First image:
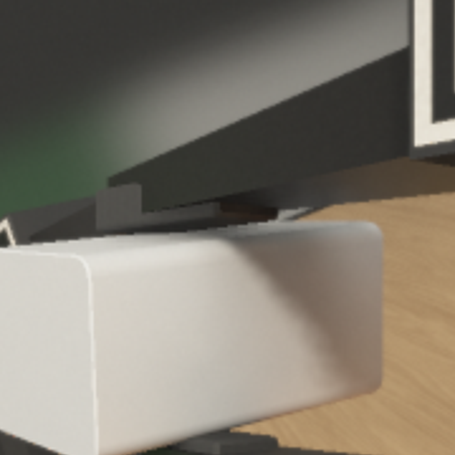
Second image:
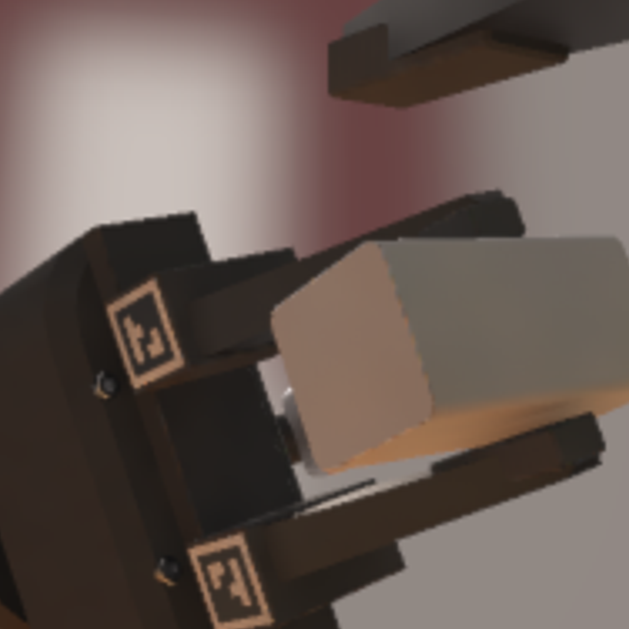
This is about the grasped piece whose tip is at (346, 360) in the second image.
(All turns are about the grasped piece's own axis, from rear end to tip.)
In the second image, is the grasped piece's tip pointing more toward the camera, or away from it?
Toward
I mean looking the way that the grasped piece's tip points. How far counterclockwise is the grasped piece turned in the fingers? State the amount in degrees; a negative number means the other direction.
-6
